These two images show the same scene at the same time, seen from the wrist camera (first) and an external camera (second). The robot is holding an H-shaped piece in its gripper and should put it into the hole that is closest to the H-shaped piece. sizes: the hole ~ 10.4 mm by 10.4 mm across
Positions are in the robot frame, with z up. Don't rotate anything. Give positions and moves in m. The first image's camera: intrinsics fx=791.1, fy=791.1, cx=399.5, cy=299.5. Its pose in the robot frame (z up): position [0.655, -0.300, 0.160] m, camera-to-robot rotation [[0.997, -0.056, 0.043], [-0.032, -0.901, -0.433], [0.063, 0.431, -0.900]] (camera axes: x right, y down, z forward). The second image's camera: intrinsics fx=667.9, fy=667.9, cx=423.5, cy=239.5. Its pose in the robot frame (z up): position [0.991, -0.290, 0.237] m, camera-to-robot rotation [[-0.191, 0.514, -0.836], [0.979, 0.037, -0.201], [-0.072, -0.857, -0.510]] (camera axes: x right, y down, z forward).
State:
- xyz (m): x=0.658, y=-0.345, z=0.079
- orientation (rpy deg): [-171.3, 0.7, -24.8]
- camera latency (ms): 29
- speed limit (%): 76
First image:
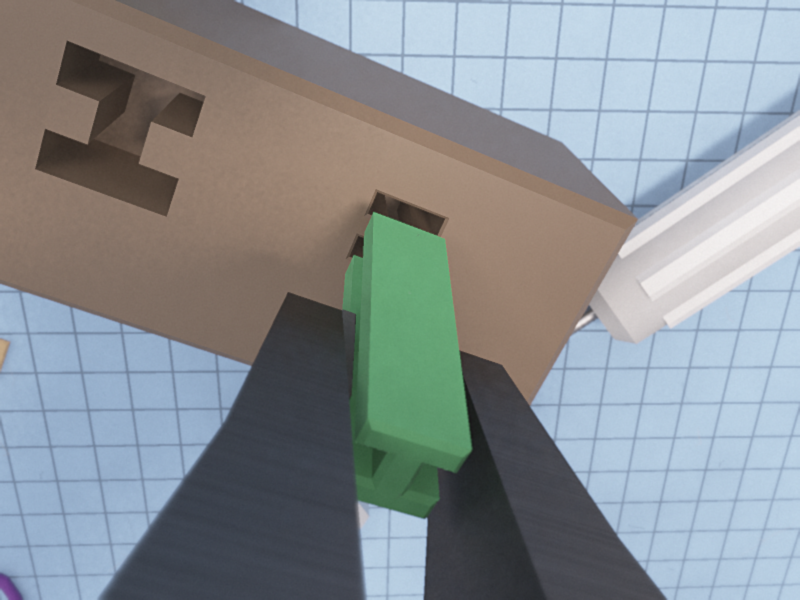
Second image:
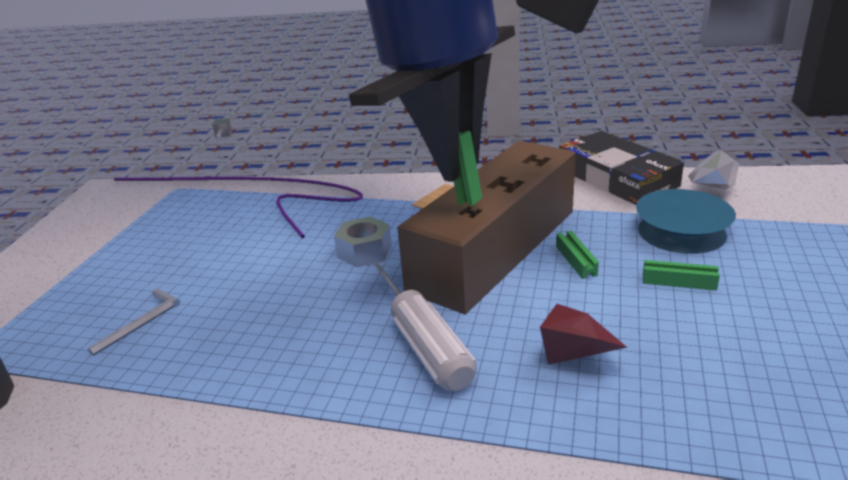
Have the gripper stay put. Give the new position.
x=0.658, y=-0.345, z=0.079

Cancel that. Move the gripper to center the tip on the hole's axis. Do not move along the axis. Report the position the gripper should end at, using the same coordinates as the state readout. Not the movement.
x=0.659, y=-0.345, z=0.079
